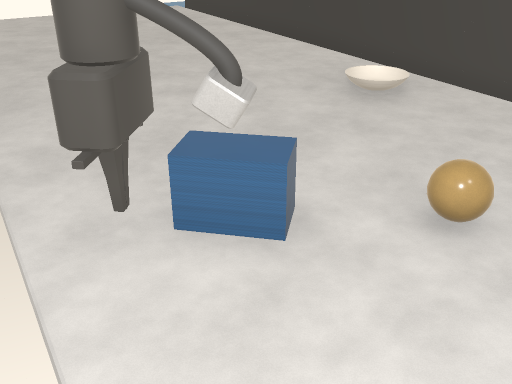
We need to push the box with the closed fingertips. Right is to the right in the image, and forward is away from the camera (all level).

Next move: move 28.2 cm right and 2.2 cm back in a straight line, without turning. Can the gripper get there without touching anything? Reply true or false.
false
